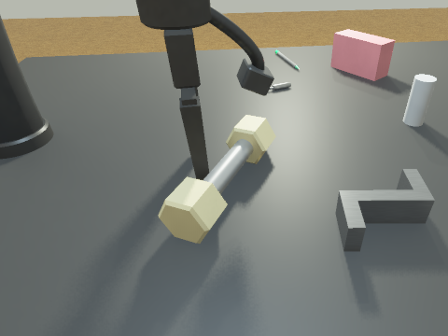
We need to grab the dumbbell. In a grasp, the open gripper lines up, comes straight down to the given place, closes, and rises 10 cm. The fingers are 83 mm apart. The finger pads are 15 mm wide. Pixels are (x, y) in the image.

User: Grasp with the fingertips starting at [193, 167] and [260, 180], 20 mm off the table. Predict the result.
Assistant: It's held firmly, and lifts cleanly.
